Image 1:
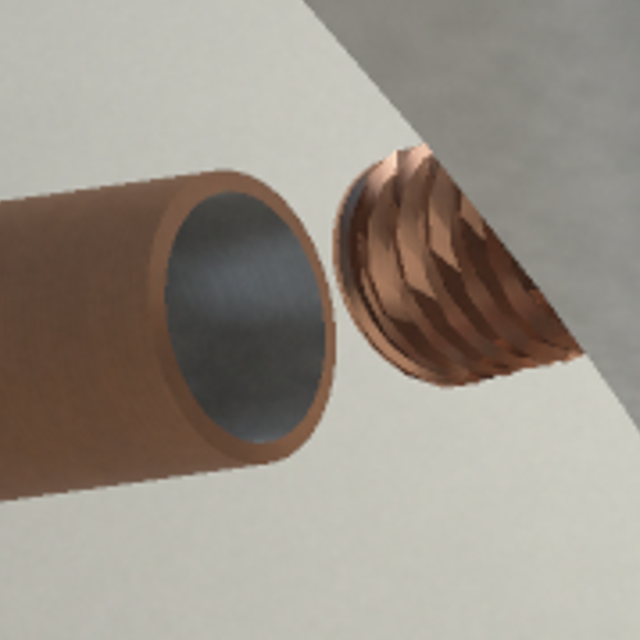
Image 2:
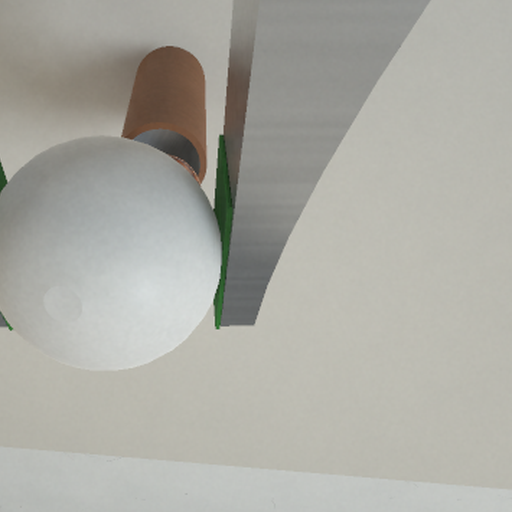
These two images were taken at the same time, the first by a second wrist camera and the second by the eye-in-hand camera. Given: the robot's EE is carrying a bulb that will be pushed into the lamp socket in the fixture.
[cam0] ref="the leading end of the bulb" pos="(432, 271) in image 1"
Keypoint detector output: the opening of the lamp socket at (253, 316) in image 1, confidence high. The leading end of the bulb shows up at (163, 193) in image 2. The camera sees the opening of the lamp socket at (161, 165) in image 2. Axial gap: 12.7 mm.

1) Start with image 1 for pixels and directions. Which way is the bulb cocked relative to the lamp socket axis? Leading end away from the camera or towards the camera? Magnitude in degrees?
away, 21 degrees
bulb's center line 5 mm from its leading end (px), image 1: (487, 254)
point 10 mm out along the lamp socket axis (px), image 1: (396, 296)
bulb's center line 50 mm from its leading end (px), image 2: (70, 296)
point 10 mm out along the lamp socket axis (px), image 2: (158, 190)
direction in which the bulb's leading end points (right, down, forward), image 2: [0.19, -0.41, 0.89]
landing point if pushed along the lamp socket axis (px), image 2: (166, 161)
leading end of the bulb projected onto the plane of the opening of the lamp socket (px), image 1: (250, 297)
